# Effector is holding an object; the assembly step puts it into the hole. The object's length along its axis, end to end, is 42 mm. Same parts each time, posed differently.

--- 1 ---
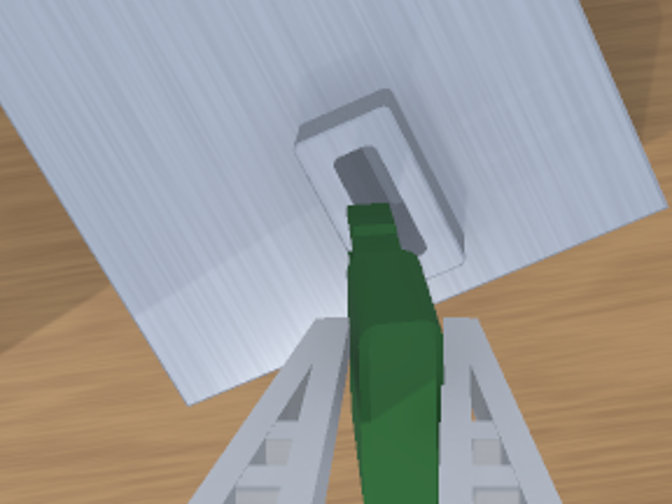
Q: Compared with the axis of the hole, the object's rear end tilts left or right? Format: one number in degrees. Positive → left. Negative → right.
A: -7
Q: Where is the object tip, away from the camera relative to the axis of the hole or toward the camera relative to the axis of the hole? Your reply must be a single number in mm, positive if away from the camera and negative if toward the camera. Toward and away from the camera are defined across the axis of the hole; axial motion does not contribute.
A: 3
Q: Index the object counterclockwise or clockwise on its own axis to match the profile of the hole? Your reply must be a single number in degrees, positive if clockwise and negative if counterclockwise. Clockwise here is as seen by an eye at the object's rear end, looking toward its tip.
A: -24
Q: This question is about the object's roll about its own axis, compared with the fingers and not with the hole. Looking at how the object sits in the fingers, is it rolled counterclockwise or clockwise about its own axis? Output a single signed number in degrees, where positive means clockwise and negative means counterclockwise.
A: 0
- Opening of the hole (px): [380, 206]
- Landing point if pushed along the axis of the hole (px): [373, 222]
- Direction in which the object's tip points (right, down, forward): [-0.16, -0.22, 0.96]
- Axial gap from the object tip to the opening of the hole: 12 mm

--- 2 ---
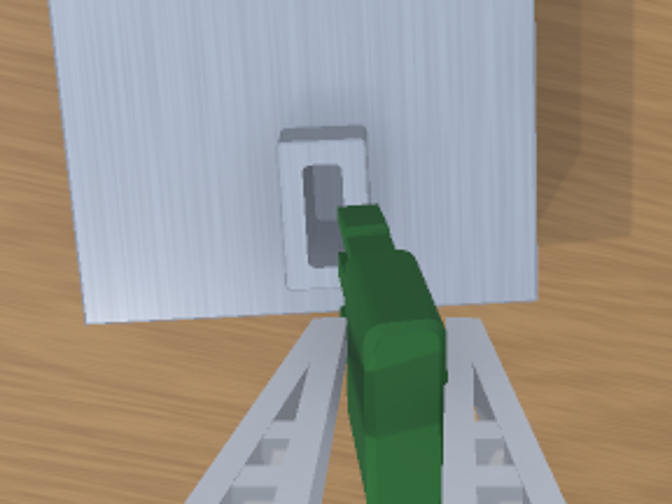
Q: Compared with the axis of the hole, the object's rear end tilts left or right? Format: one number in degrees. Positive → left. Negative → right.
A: -8
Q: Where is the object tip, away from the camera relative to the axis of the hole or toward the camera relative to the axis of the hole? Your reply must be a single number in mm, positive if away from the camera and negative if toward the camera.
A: -12
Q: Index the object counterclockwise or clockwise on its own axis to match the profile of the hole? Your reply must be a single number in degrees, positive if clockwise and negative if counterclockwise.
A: -2
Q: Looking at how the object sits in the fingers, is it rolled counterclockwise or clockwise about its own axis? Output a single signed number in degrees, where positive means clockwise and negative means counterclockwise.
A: 0
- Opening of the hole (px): [324, 216]
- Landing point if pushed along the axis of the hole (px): [365, 157]
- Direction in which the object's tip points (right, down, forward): [-0.21, -0.21, 0.96]
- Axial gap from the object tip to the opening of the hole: 44 mm

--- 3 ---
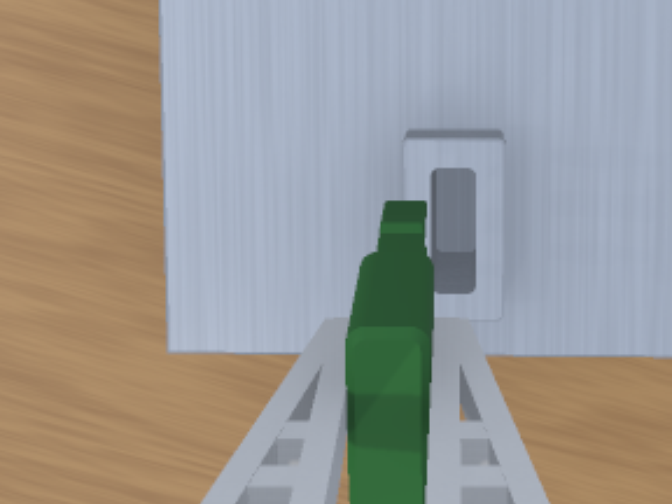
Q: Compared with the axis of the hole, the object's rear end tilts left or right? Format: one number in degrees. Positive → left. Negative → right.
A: -2
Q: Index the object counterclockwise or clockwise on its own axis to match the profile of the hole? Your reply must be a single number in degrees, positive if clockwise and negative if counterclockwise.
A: 0
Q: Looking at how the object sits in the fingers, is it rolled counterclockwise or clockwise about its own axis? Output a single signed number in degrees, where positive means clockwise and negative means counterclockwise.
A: 0
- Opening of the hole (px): [453, 231]
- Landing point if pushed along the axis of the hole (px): [412, 228]
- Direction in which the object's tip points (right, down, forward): [0.00, -0.23, 0.97]
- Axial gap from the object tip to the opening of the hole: 15 mm

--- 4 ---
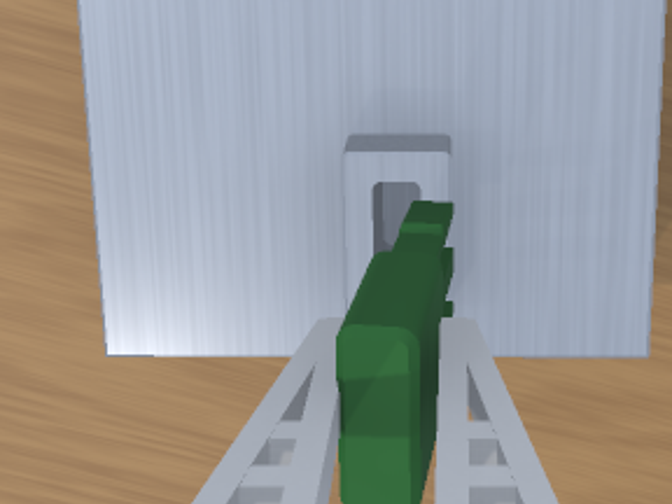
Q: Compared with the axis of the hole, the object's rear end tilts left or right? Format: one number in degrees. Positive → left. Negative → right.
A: 7
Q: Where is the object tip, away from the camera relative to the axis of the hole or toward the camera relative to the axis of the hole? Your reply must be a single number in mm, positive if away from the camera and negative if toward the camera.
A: -2
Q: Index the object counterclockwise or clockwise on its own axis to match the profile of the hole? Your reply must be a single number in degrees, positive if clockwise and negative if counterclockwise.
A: 0
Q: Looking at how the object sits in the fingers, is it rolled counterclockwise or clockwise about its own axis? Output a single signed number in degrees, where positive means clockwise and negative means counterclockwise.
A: 0
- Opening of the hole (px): [397, 244]
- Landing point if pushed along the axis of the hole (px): [434, 237]
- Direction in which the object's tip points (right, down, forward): [0.12, -0.23, 0.97]
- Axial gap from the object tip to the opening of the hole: 7 mm

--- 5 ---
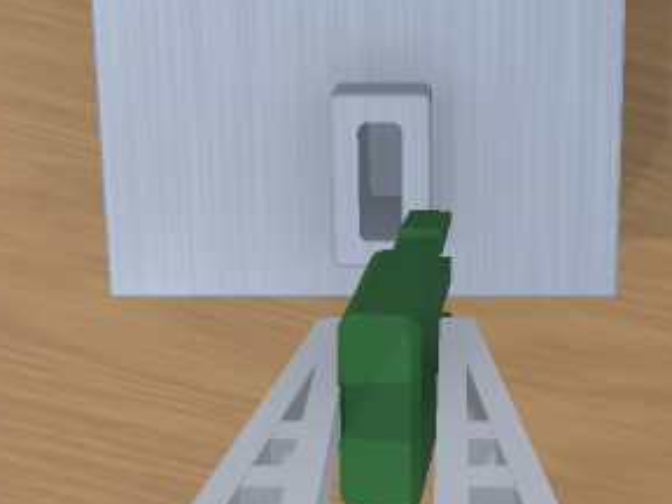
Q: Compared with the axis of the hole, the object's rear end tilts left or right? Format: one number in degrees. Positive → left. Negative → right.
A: 6
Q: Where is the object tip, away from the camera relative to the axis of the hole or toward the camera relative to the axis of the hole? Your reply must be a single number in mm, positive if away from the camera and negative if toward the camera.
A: 4
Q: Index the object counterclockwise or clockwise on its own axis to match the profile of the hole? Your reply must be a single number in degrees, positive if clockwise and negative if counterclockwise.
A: 0
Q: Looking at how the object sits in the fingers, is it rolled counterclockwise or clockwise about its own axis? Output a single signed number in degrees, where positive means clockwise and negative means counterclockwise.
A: 0
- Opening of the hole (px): [380, 183]
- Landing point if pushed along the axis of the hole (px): [433, 213]
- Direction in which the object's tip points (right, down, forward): [0.11, -0.17, 0.98]
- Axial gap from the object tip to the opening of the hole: 22 mm
